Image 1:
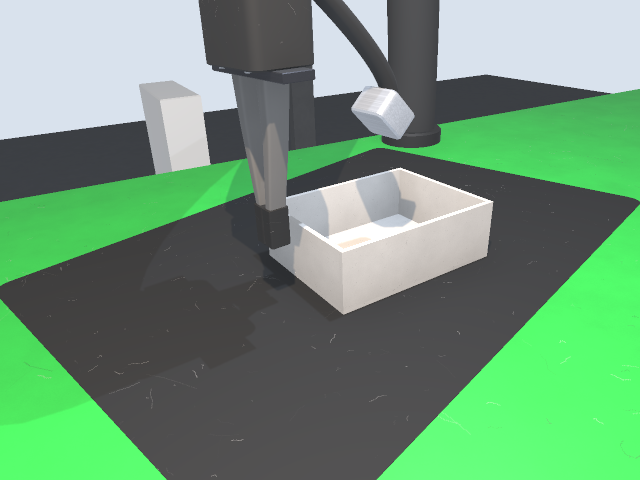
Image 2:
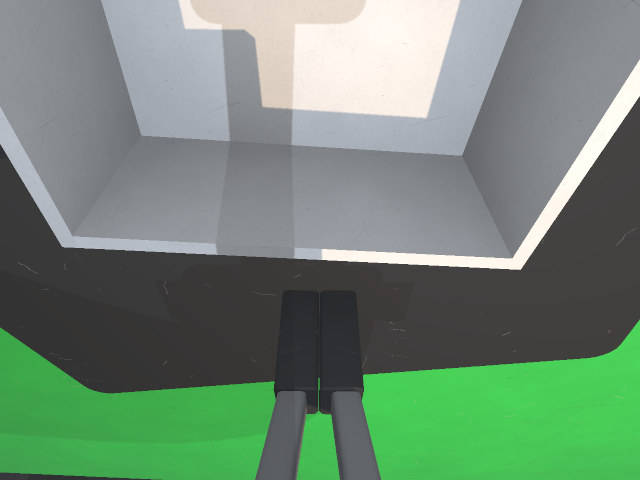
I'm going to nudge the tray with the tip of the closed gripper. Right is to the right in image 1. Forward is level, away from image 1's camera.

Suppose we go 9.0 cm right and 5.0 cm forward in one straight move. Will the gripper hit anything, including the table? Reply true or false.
true
